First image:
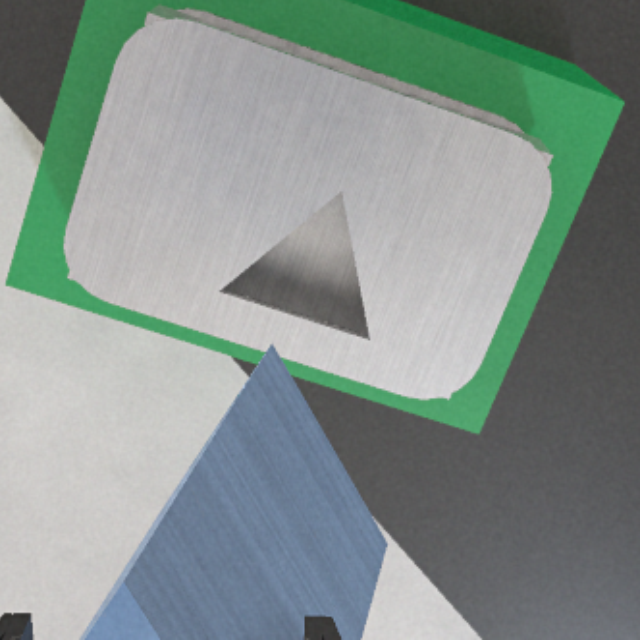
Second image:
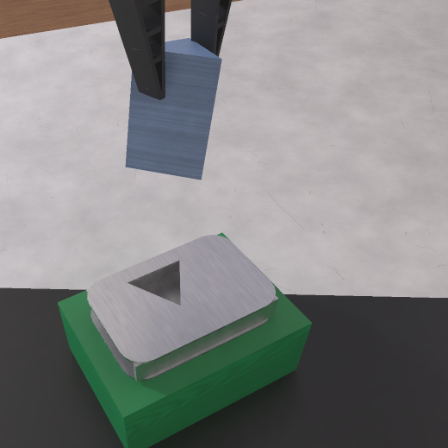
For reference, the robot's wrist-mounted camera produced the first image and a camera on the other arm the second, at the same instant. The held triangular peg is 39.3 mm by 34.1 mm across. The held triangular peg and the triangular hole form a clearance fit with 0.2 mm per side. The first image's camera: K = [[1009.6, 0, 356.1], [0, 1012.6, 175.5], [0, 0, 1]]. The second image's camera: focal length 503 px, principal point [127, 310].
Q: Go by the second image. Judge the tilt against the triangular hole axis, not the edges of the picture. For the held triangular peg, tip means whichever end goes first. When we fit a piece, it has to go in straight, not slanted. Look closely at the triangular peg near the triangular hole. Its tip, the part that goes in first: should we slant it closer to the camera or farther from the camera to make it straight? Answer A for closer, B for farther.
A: B
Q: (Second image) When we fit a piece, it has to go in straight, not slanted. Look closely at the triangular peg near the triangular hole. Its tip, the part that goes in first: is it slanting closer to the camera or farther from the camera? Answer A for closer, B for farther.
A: A
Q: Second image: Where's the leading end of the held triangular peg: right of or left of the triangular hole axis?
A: right
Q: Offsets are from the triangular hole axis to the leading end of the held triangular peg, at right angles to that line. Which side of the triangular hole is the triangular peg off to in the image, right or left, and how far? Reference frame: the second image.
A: Right, 4 mm
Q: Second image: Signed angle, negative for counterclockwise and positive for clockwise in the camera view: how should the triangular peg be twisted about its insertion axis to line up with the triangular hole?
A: 18°
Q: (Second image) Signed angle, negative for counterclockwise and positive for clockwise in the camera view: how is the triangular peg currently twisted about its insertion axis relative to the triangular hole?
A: -18°
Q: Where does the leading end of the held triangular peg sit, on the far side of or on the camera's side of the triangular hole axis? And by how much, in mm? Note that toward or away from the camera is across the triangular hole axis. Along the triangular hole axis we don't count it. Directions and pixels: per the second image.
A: far side, 2 mm
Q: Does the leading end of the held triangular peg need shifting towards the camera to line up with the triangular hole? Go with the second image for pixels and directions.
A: yes
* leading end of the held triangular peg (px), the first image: [272, 467]
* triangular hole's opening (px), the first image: [310, 275]
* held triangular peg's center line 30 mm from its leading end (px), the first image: [210, 592]
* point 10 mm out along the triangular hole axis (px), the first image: [309, 291]
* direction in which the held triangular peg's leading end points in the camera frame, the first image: [0.21, -0.30, 0.93]
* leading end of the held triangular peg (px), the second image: [167, 164]
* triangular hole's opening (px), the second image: [162, 282]
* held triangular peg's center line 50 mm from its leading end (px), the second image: [179, 61]
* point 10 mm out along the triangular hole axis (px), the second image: [162, 271]
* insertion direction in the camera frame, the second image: [0.07, 0.64, 0.77]
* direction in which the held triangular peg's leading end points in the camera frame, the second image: [-0.07, 0.77, 0.64]
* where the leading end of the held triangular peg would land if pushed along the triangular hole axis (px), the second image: [168, 279]
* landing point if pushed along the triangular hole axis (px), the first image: [292, 270]
